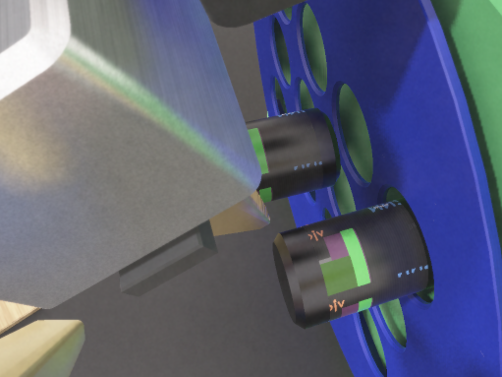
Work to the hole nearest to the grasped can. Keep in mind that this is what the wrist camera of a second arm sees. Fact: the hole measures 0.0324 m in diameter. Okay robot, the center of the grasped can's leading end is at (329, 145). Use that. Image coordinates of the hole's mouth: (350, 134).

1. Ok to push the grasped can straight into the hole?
Yes. It's lined up and straight, so slide it straight in.
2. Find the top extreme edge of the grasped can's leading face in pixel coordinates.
(322, 112)
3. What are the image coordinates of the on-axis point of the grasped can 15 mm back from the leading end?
(283, 155)
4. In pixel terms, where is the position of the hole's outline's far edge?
(337, 137)
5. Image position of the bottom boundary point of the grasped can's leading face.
(337, 178)
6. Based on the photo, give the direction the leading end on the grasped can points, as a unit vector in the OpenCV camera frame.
[0.96, -0.20, 0.21]
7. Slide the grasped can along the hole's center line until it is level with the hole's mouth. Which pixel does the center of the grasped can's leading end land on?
(351, 139)
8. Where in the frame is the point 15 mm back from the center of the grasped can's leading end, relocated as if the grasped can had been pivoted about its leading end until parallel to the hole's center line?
(283, 156)
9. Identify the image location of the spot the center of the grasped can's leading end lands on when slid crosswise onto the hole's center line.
(328, 139)
